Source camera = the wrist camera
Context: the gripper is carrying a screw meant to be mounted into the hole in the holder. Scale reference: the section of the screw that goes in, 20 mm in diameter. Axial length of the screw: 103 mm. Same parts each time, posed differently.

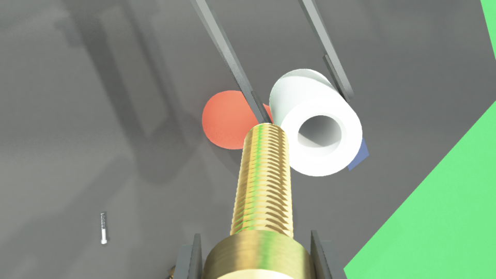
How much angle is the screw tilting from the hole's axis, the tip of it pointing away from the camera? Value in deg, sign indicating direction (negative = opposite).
-3
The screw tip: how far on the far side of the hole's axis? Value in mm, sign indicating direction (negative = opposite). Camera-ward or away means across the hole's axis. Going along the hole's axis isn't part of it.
-9
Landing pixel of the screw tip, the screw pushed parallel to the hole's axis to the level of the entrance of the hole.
[265, 137]
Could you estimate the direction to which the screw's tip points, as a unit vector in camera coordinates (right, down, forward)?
[0.06, -0.42, 0.90]

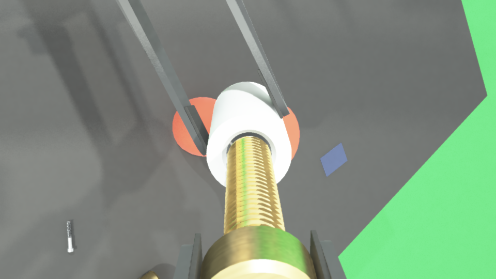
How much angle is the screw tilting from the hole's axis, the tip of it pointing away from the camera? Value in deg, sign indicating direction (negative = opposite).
0
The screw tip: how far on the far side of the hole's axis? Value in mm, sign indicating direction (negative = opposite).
0
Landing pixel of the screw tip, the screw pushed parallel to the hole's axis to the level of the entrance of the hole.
[249, 155]
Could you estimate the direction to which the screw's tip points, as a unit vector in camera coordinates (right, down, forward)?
[-0.02, -0.35, 0.94]

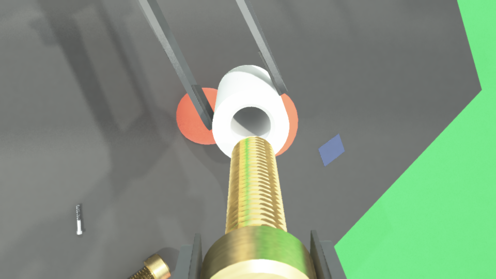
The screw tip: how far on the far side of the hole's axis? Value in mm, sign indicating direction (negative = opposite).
5
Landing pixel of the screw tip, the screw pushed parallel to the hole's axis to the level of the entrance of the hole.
[251, 136]
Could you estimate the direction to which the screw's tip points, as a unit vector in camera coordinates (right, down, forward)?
[0.00, -0.35, 0.94]

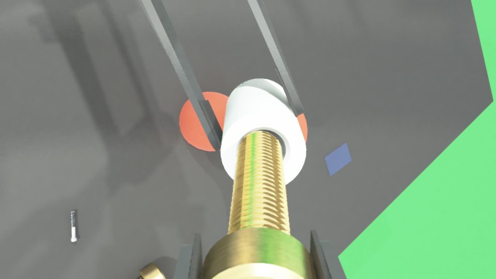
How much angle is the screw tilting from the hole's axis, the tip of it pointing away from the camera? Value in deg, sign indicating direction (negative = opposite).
-1
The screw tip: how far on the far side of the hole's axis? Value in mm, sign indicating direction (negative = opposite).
-2
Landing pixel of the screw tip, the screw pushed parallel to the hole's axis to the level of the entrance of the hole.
[259, 149]
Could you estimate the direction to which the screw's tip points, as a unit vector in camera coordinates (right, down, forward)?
[0.03, -0.38, 0.93]

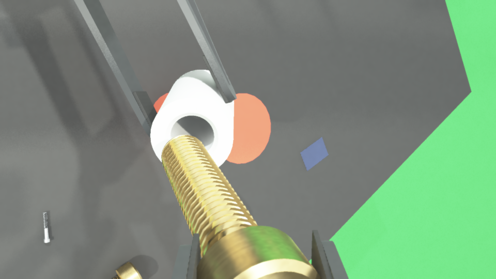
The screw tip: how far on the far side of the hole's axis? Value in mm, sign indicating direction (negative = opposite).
3
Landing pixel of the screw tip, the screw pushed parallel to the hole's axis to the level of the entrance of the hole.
[186, 143]
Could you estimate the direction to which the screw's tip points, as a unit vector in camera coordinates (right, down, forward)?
[-0.33, -0.35, 0.87]

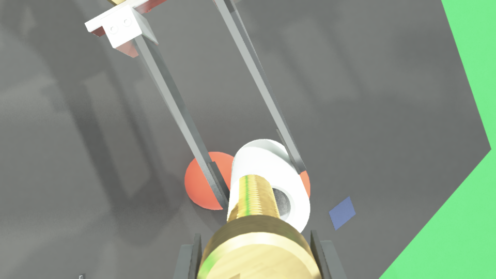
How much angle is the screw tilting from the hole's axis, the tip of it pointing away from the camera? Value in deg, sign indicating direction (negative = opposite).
7
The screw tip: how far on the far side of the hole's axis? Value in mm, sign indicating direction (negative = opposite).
-10
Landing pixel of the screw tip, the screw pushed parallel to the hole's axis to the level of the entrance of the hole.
[251, 190]
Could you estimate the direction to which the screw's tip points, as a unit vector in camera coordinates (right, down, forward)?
[-0.01, -0.12, 0.99]

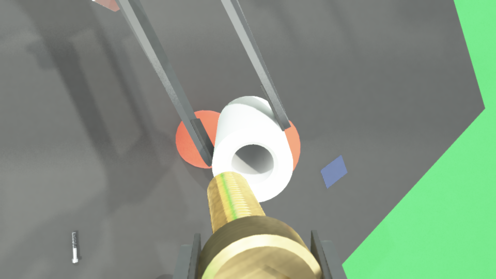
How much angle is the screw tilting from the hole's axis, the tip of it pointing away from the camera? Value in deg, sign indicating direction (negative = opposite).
11
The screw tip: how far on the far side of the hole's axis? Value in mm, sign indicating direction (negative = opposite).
8
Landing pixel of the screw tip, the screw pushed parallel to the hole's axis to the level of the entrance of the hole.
[228, 182]
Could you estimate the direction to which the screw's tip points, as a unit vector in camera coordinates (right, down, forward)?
[-0.12, -0.14, 0.98]

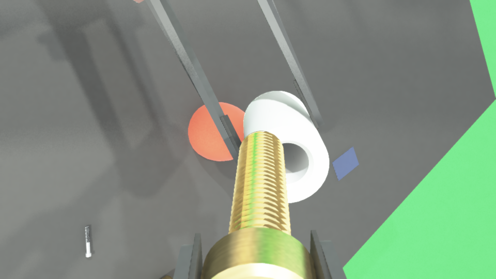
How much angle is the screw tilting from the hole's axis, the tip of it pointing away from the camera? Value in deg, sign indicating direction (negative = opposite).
-1
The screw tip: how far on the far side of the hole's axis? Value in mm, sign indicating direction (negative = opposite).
-10
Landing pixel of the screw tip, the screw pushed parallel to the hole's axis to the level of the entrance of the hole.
[261, 149]
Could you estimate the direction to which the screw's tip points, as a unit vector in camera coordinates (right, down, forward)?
[0.04, -0.38, 0.93]
